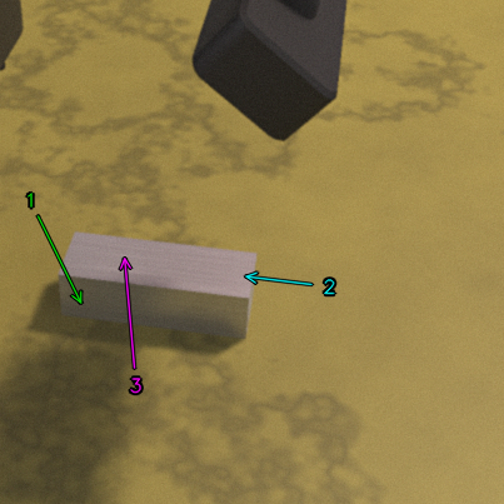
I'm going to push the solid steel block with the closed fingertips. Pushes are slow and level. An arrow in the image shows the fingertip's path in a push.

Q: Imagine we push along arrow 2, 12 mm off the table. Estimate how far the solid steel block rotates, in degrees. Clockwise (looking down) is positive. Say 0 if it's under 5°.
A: 0
